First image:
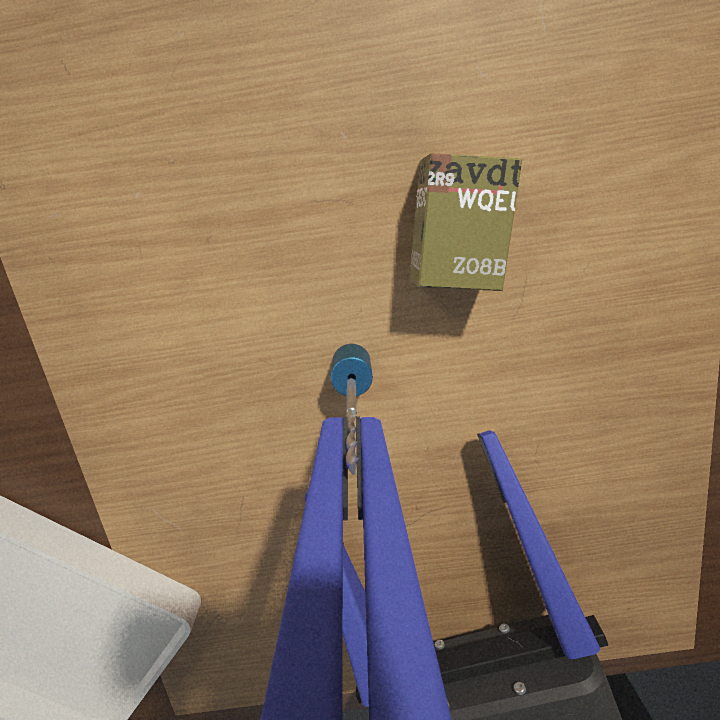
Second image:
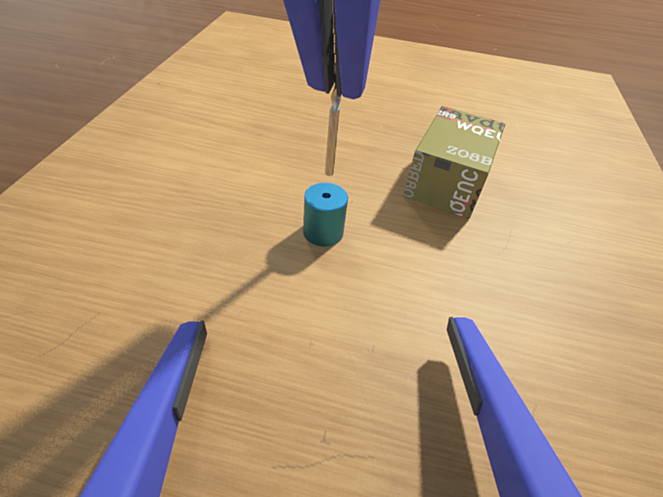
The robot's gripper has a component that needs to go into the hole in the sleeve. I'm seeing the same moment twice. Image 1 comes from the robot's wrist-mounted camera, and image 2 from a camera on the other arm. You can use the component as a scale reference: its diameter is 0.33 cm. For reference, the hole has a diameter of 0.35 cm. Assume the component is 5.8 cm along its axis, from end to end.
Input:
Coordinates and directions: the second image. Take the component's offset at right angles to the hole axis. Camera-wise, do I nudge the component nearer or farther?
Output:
nearer
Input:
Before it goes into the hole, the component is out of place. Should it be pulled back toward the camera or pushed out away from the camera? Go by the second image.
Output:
Pulled back
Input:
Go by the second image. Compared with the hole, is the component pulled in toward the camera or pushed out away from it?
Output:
Pushed out
